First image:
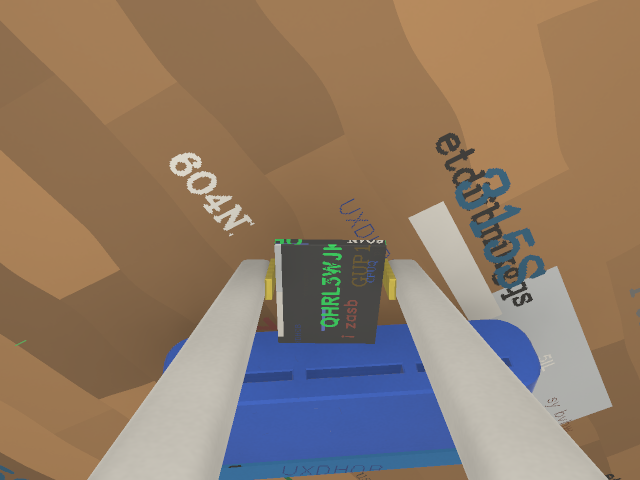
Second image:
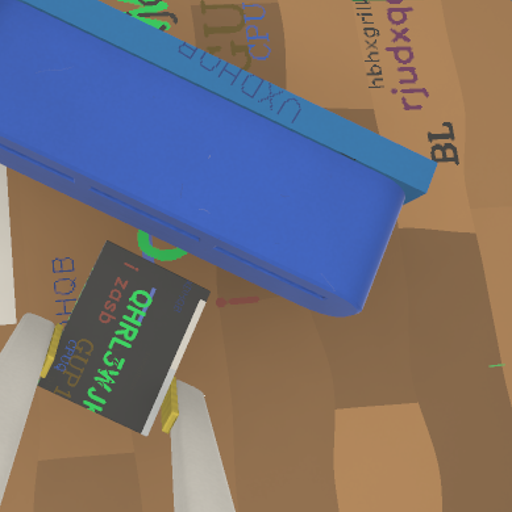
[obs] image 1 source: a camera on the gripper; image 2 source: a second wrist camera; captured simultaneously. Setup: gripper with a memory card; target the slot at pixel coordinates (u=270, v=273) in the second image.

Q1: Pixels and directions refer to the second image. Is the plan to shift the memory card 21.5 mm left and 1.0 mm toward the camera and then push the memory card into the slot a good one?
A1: Not yet. That move goes the wrong way. Twist the memory card 5.0° counterclockwise, as seen from its back end. Shift the memory card 21.5 mm right and 1.0 mm toward the camera. Then slide it straight in.
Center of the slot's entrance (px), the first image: (243, 377)
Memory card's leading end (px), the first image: (326, 340)
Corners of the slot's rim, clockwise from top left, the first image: (193, 376), (291, 370), (292, 379), (193, 385)
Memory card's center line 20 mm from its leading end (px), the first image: (328, 282)
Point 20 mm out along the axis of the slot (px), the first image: (237, 323)
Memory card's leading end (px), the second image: (158, 266)
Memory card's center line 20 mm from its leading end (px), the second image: (117, 355)
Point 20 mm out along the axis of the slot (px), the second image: (232, 363)
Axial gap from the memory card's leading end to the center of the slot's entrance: 7.8 mm
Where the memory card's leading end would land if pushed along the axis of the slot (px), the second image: (173, 232)
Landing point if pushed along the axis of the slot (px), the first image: (325, 360)

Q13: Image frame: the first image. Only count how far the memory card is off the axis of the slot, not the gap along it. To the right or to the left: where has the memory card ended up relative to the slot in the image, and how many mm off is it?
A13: To the right, 21.1 mm

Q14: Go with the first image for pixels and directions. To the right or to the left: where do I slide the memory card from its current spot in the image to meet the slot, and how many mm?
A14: To the left, 21.1 mm
